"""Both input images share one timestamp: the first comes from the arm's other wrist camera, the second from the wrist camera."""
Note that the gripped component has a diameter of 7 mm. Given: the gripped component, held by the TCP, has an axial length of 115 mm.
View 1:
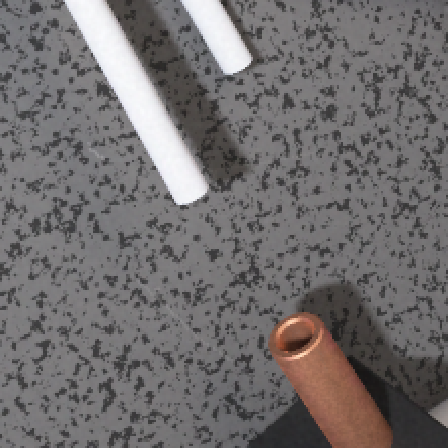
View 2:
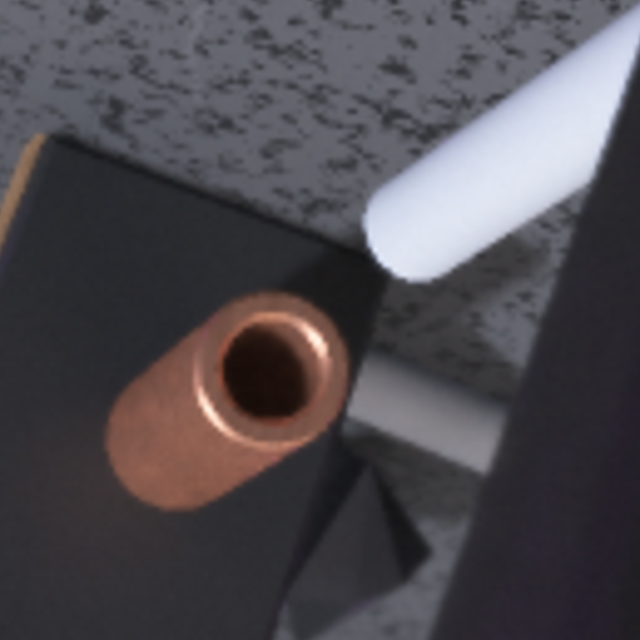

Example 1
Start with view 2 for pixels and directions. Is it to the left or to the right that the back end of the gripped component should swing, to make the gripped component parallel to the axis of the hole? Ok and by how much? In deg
7° left
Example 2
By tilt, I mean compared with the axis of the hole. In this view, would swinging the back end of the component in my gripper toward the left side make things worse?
No
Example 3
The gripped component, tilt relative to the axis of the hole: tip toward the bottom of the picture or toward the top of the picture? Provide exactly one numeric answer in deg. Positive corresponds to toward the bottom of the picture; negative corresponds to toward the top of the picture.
4
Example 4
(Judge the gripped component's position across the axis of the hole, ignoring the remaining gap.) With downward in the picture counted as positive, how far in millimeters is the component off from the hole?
-2 mm
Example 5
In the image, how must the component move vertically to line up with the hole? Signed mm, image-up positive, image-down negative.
-2 mm
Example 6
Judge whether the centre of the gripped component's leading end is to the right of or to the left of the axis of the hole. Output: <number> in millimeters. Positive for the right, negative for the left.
-1
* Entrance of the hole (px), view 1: (294, 334)
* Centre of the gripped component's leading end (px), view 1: (191, 193)
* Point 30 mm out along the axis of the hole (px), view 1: (217, 217)
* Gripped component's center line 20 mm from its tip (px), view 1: (142, 104)
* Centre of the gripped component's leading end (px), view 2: (415, 228)
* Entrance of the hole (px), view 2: (274, 368)
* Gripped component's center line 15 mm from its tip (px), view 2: (520, 157)
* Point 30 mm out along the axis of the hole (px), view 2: (397, 279)
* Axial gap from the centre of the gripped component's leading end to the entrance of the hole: 36 mm
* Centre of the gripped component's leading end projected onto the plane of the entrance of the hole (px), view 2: (263, 342)
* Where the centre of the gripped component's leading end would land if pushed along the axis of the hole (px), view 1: (285, 335)
